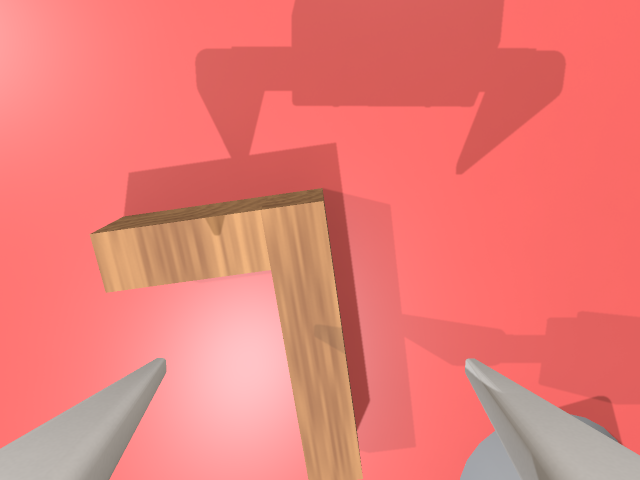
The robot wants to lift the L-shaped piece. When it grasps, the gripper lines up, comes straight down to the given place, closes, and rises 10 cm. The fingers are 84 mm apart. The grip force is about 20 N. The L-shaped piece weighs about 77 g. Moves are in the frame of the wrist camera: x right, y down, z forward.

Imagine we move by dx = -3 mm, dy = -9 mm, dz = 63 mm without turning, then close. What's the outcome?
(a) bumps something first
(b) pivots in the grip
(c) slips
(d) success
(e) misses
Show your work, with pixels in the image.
Open fingertips: [207, 302] and [409, 302]
Their height above the table: 14 mm
Way in: clear.
The fingers overlap it by 17 mm from their tips.
Width at the pads: 22 mm
Once gripped, the pads press on it about 10° from head-on.
Weight: about 77 g
Center of mass: [275, 305], 16 mm horizontally from the middle of where it's gripped
The pads can hold that.
Answer: d
